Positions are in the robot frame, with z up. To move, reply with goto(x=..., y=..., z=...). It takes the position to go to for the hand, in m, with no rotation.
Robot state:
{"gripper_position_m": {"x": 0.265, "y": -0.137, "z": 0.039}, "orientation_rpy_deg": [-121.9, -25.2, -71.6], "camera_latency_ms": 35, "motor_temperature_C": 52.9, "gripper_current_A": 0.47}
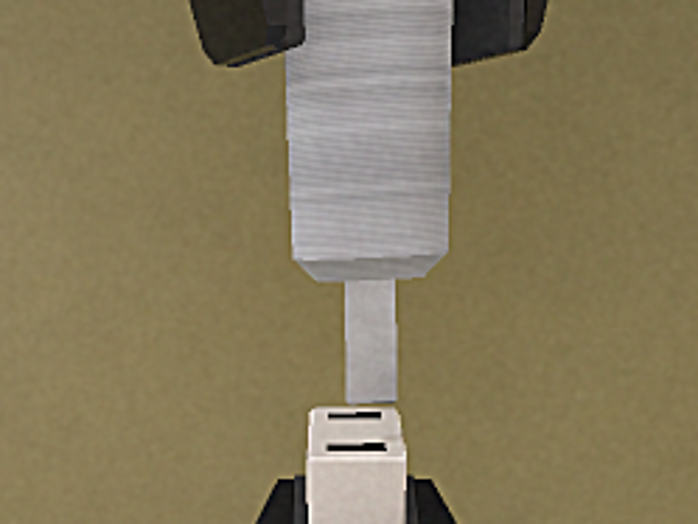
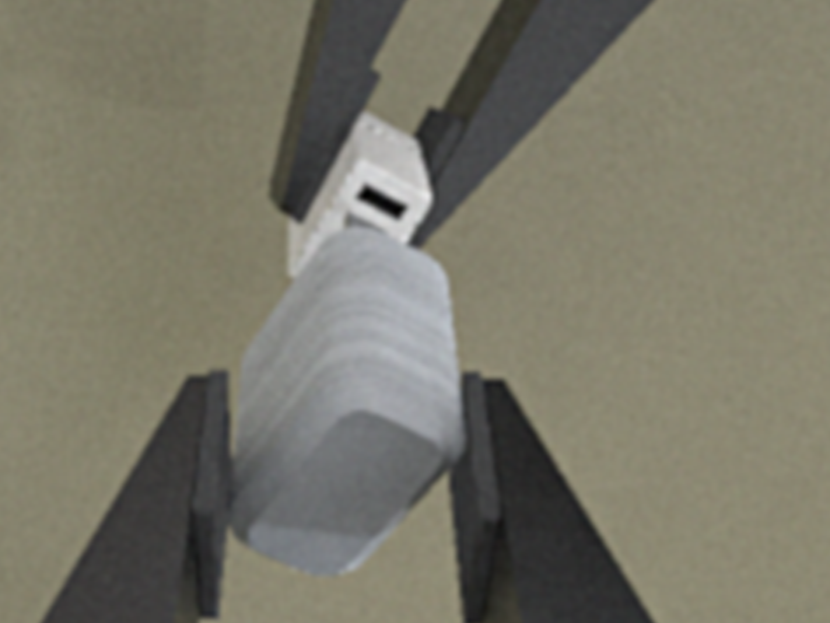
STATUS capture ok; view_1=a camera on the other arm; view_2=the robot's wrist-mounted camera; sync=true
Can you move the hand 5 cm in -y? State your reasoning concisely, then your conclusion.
Now at {"x": 0.265, "y": -0.137, "z": 0.039}
Move by {"x": 0.000, "y": -0.050, "z": 0.000}
x: 0.265 + 0.000 = 0.265
y: -0.137 - 0.050 = -0.187
z: 0.039 + 0.000 = 0.039
=> goto(x=0.265, y=-0.187, z=0.039)
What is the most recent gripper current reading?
0.47 A
